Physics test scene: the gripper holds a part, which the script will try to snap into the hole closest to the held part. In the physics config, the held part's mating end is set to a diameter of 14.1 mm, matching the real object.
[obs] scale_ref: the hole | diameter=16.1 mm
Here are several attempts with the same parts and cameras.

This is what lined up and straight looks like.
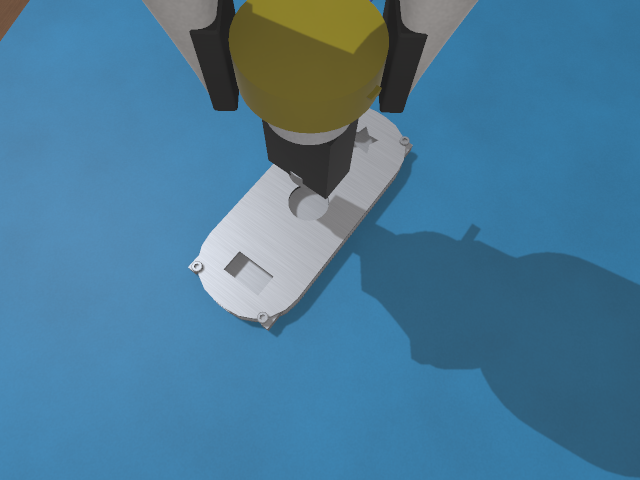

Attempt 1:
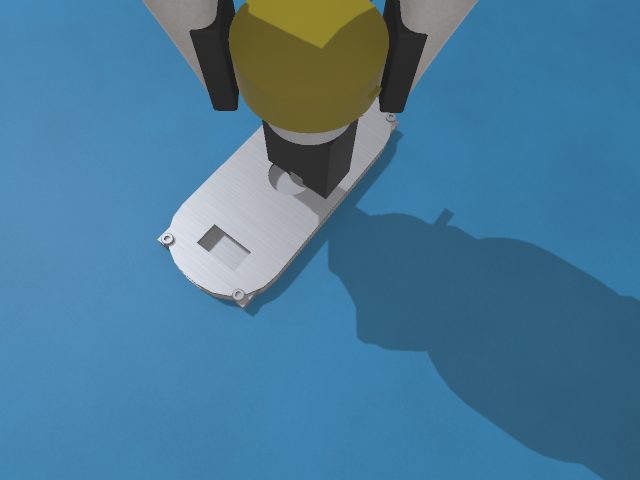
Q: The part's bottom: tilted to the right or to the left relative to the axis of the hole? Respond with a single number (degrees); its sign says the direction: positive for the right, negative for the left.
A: 5
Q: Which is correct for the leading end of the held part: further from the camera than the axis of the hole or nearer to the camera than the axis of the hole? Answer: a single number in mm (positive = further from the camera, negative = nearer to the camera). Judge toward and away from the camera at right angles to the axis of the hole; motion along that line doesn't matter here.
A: -4.4
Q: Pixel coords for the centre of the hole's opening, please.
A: [289, 175]
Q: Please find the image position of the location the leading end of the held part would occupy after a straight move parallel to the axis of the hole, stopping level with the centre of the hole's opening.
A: [306, 188]
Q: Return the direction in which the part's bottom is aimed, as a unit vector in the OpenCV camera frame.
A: [-0.03, 0.36, 0.93]
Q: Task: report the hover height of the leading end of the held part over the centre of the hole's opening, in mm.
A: 10.7

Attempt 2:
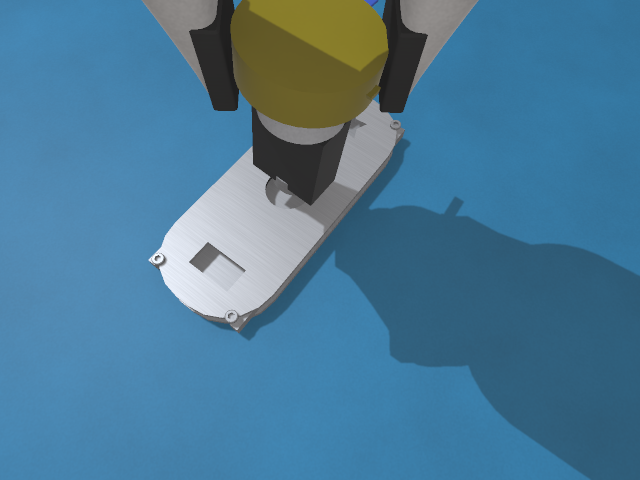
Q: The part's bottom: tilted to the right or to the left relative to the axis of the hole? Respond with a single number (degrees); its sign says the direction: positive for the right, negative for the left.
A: -6
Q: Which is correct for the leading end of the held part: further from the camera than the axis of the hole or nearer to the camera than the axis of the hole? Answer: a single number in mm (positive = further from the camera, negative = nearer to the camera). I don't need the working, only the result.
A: 0.4
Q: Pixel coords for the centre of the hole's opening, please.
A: [288, 188]
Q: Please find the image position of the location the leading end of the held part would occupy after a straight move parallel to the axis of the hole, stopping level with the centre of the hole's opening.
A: [293, 187]
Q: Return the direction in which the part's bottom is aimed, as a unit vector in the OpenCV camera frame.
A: [-0.12, 0.42, 0.90]
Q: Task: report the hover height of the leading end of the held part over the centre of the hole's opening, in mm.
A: 4.2

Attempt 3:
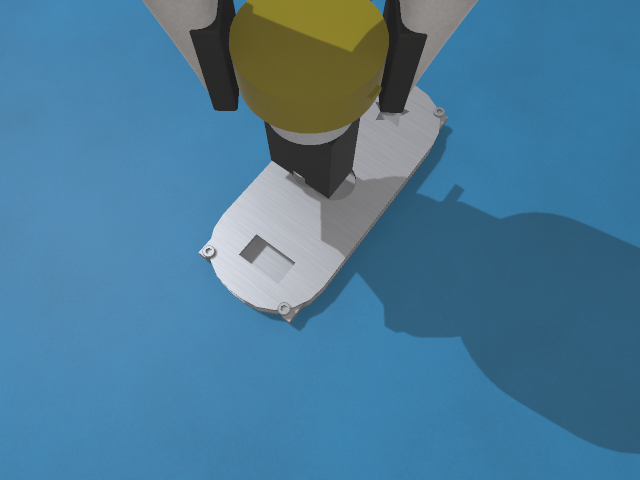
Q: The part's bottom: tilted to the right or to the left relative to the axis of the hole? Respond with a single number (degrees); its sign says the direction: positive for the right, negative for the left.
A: 1
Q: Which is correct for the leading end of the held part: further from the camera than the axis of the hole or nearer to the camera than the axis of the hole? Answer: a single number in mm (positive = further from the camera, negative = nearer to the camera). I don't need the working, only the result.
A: 0.9
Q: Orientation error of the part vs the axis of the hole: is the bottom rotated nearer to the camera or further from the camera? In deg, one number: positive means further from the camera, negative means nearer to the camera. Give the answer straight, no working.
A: 0
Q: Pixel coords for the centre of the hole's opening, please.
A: [333, 179]
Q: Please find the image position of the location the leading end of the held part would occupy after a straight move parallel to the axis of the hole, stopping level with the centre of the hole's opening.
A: [311, 176]
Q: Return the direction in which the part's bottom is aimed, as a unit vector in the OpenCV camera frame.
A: [-0.01, 0.35, 0.94]
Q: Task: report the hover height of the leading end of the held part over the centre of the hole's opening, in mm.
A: 2.1
